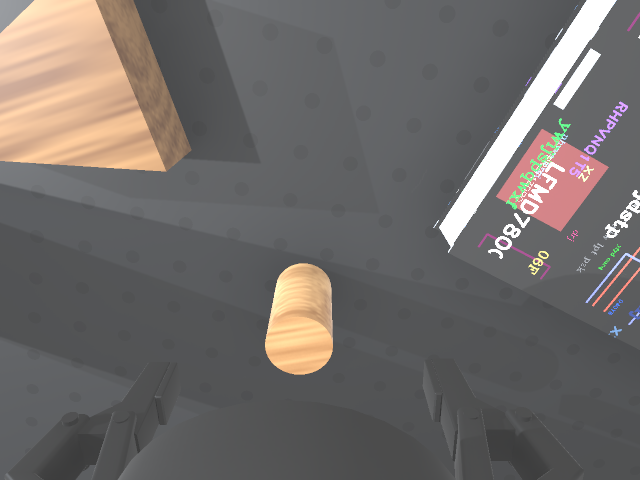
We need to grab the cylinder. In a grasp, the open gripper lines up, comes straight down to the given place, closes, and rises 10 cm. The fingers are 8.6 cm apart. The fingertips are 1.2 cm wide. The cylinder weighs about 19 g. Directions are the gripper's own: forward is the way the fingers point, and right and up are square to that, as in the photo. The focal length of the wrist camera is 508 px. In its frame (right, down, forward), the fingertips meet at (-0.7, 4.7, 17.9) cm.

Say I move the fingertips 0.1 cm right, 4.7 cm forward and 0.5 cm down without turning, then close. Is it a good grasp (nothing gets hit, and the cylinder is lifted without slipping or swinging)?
Yes

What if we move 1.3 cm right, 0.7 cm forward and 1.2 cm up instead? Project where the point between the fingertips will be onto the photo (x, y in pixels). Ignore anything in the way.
(336, 333)
